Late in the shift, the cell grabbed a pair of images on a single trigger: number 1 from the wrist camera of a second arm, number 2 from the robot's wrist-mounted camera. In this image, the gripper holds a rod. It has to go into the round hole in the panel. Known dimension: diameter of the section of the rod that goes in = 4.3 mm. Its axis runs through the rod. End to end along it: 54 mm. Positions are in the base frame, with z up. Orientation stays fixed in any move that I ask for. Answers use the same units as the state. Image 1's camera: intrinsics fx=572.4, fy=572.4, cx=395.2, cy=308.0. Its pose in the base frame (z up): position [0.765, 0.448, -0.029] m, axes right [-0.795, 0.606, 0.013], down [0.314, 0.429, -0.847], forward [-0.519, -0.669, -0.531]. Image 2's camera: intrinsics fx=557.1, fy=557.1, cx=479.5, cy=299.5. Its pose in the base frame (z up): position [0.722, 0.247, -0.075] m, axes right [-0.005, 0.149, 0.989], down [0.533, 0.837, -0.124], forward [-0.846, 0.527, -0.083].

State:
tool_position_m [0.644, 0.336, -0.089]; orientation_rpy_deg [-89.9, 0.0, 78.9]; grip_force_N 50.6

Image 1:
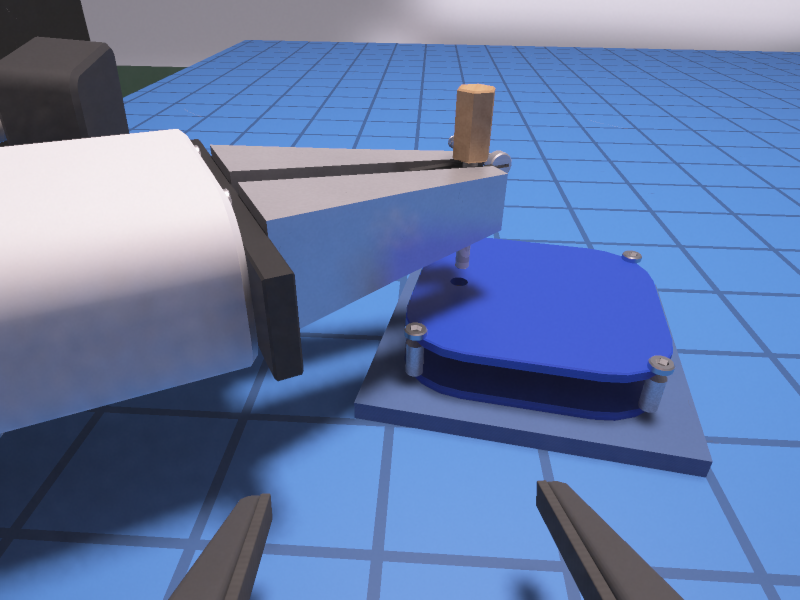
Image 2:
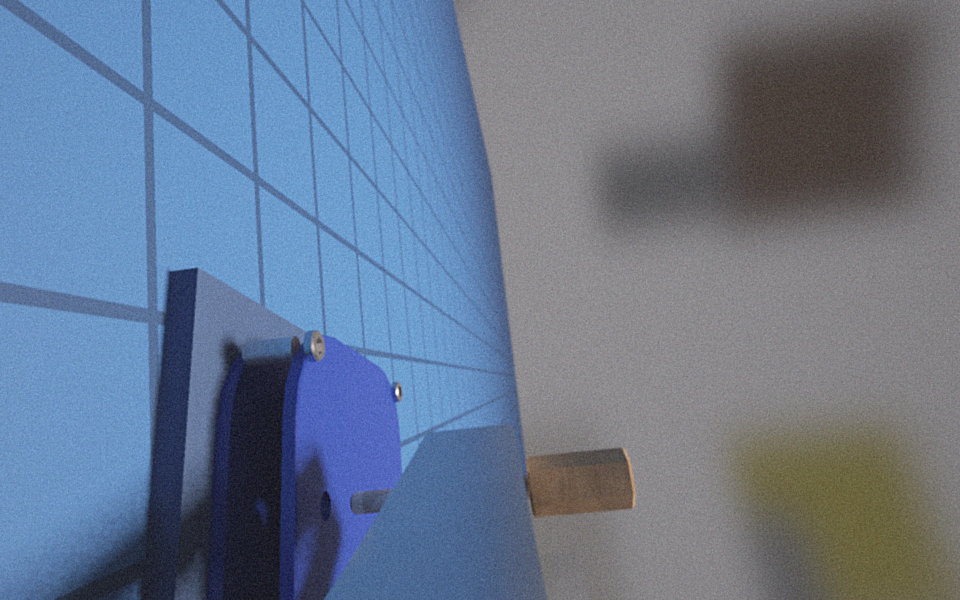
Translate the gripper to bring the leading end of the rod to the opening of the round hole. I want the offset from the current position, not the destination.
[0.000, 0.000, -0.005]
